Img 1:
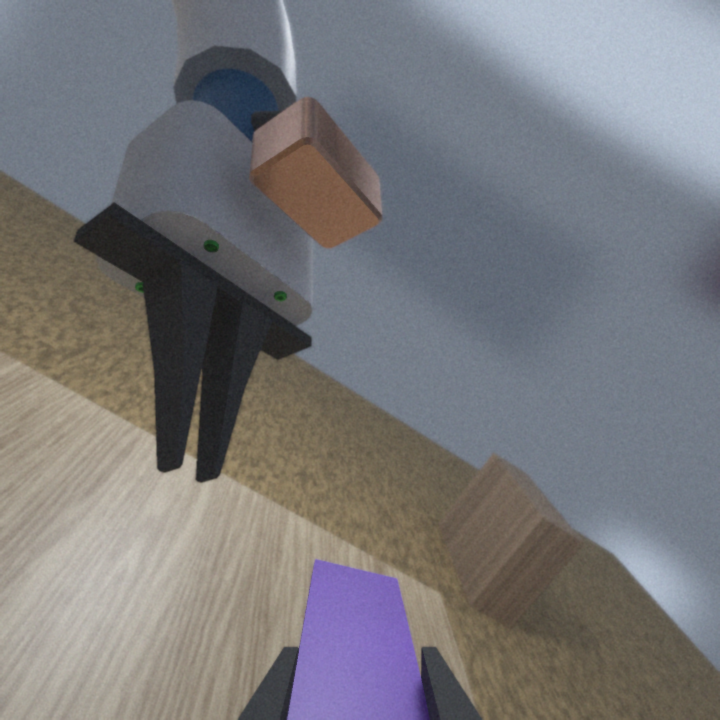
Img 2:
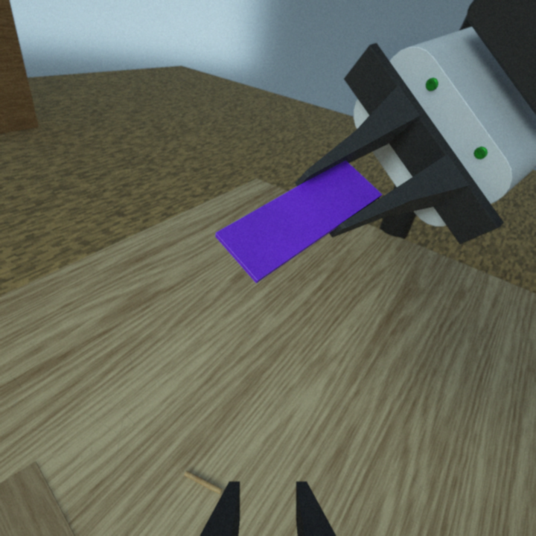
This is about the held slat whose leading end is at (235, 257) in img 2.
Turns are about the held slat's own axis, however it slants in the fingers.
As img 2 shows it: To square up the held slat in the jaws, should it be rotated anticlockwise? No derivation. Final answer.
no
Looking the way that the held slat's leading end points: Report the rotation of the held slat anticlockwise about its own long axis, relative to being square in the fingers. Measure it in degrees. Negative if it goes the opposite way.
-14
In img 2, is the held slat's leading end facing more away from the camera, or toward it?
toward
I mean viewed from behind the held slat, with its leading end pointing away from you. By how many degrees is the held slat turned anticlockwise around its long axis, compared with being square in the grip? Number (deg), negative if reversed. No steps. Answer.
-14
